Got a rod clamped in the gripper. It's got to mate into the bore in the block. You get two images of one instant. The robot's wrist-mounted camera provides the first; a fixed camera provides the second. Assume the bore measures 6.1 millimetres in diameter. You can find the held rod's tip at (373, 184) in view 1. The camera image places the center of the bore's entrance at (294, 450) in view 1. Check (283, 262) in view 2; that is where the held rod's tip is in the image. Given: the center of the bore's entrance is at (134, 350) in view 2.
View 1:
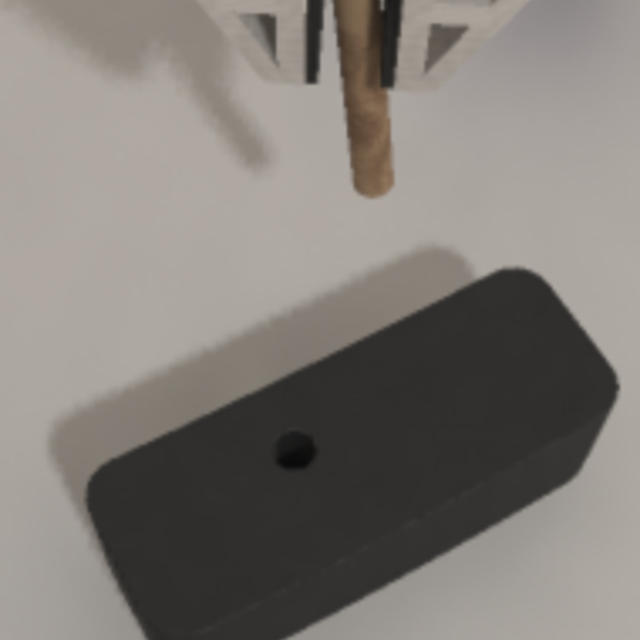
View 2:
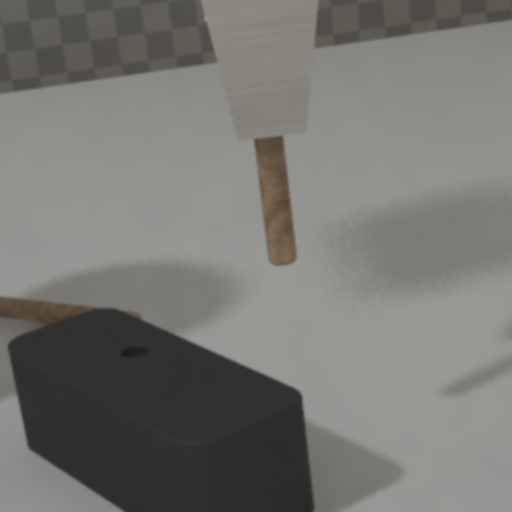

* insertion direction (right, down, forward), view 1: [0.03, 0.61, 0.80]
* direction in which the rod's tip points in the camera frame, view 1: [0.13, 0.61, 0.78]
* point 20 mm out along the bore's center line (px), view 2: (119, 262)
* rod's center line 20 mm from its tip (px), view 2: (271, 164)
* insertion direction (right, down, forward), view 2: [0.10, 0.91, 0.39]
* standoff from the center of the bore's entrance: 1.85 cm
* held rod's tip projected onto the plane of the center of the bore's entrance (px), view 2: (292, 346)
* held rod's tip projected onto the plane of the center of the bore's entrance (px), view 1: (366, 255)
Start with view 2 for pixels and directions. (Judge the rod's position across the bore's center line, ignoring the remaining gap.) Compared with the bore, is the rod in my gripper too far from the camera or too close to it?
It's too close to the camera.
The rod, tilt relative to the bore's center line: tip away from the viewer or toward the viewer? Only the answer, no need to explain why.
toward
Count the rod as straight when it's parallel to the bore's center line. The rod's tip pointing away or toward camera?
toward
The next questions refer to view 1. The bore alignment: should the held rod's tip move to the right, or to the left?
left
